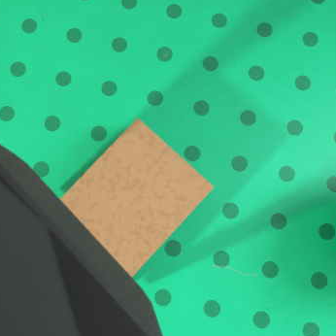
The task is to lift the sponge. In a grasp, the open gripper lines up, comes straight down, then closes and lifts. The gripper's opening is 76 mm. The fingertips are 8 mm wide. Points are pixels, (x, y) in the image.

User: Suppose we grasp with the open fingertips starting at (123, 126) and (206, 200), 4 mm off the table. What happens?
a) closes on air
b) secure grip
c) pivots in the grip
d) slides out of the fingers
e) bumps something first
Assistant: b
